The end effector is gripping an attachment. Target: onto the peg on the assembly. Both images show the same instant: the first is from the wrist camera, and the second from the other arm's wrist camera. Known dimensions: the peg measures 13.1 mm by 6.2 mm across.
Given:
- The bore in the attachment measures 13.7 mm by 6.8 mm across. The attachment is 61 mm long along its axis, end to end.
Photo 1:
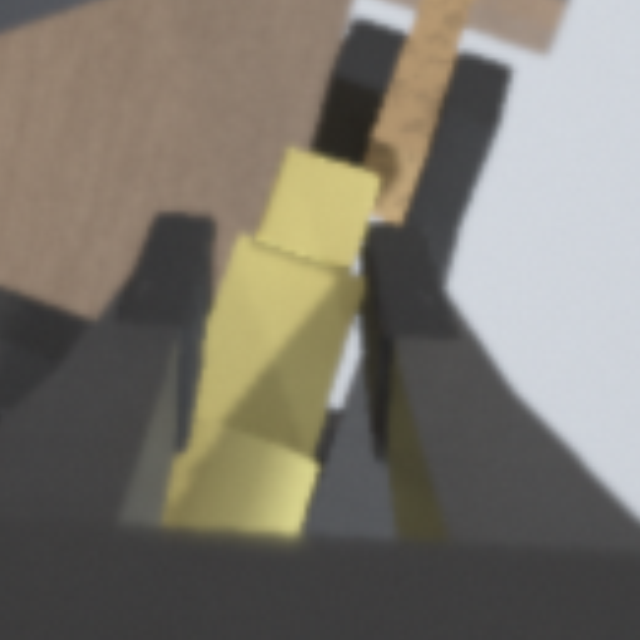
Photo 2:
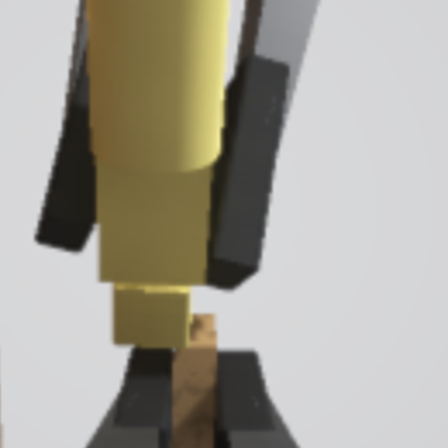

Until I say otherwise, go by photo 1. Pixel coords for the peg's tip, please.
[386, 183]

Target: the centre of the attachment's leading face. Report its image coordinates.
[328, 186]

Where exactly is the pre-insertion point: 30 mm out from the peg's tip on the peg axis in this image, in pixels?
[314, 400]

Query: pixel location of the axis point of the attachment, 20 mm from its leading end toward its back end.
[273, 352]

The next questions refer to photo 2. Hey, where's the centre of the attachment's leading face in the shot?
[154, 307]

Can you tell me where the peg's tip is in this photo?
[195, 329]

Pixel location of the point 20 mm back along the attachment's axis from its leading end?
[156, 196]

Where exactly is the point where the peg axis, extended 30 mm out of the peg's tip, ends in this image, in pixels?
[201, 130]

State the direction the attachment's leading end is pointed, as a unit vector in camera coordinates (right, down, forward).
[-0.02, 0.82, 0.58]

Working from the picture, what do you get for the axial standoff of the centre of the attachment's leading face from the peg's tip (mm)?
3

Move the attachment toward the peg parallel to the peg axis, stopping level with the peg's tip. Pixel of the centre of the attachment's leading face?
[153, 327]

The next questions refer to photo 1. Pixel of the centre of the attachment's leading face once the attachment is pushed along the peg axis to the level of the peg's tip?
[335, 166]

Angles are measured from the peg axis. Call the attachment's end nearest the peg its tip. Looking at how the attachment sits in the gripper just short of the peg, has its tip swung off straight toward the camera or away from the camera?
Its tip has swung 20.7° toward the camera.

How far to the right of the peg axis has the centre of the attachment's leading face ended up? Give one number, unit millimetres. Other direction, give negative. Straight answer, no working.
-6

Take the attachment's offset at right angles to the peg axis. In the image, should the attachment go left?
No
